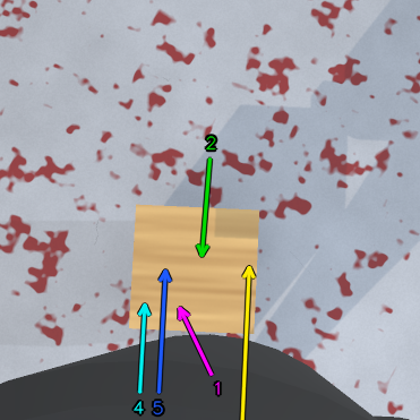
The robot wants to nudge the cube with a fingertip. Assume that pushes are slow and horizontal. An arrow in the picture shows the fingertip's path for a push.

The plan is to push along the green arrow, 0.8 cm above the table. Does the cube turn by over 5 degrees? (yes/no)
no
